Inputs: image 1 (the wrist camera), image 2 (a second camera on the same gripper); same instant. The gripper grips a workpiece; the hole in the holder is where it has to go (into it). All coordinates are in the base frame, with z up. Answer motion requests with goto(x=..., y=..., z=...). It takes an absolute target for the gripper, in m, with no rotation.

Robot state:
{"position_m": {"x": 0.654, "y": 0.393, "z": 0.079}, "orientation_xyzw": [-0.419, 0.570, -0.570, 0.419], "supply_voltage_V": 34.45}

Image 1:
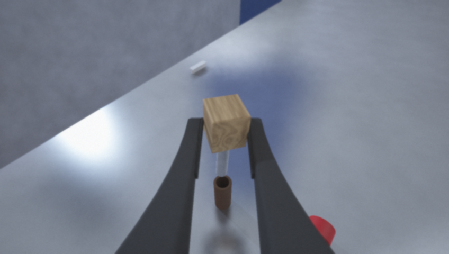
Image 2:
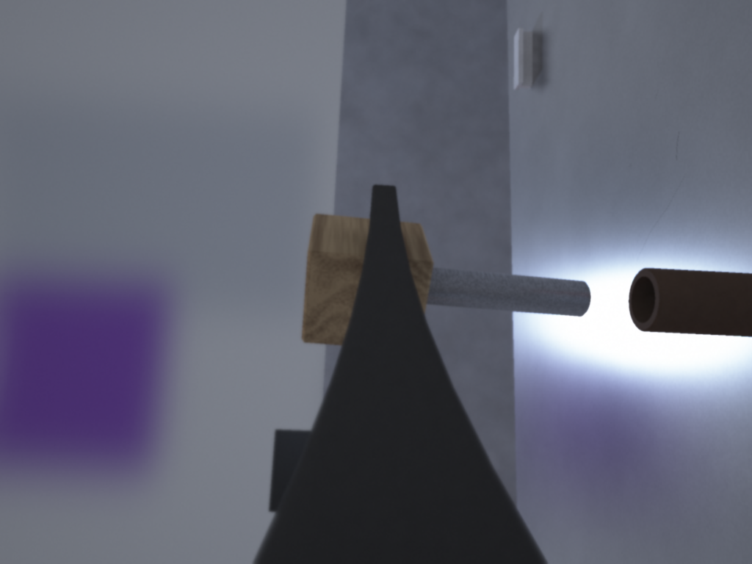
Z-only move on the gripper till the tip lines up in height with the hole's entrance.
goto(x=0.654, y=0.393, z=0.068)
